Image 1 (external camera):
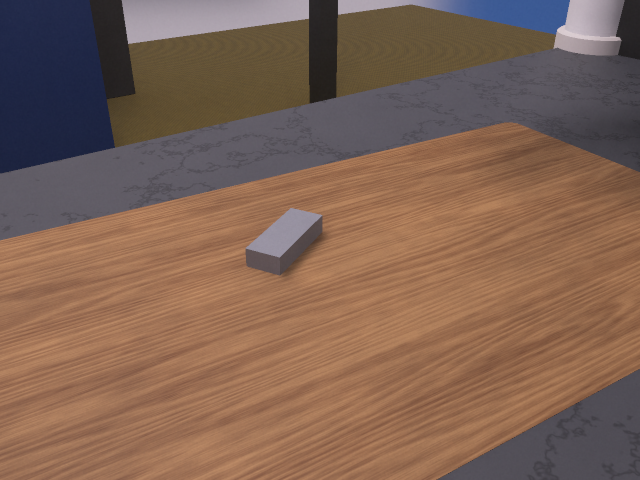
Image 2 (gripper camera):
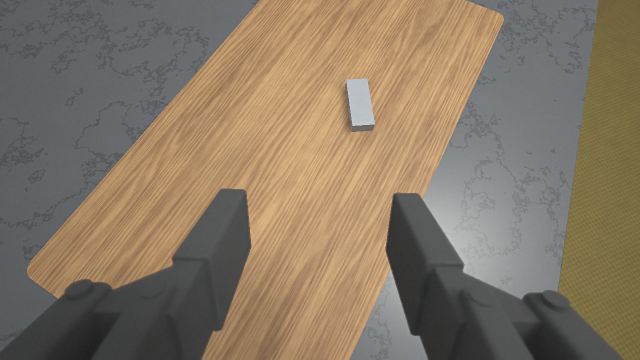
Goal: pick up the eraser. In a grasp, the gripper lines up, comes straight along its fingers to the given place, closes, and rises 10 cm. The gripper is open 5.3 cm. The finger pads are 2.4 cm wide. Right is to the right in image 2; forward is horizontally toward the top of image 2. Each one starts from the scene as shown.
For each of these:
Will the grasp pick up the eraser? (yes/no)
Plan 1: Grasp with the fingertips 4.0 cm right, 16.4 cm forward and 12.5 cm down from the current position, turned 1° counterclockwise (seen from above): yes
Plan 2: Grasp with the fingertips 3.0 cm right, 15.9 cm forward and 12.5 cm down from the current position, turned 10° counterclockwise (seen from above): yes
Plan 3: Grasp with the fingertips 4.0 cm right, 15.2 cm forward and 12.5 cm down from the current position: yes
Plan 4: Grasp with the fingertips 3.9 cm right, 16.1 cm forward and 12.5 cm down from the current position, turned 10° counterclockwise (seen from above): yes
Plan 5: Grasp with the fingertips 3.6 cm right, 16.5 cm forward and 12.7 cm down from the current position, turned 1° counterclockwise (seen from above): yes
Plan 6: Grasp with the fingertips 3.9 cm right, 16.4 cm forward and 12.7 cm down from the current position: yes
